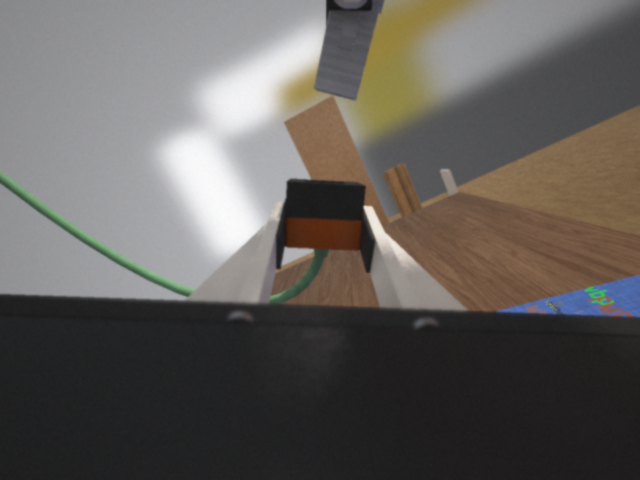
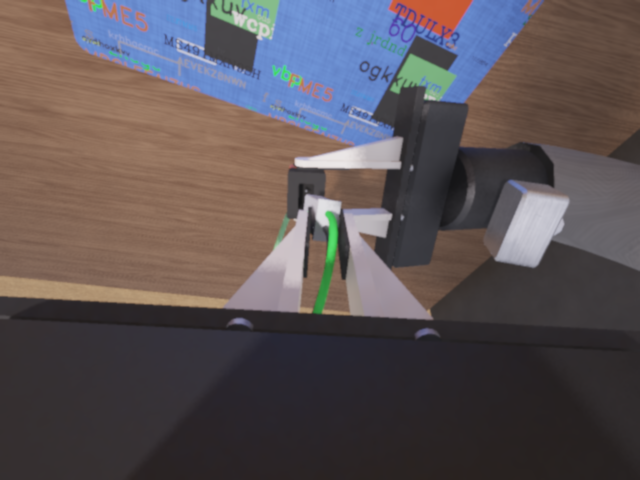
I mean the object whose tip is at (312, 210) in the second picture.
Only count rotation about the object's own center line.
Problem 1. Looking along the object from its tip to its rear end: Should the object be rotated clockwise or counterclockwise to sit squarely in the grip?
Clockwise
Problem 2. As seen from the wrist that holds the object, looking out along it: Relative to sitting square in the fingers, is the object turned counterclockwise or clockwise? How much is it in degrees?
Clockwise, 5°
